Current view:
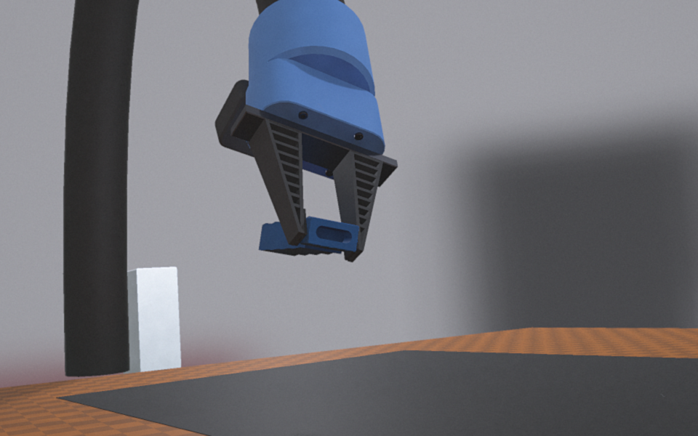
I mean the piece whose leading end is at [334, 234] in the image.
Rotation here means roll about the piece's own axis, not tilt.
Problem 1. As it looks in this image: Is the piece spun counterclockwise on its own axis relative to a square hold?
Yes
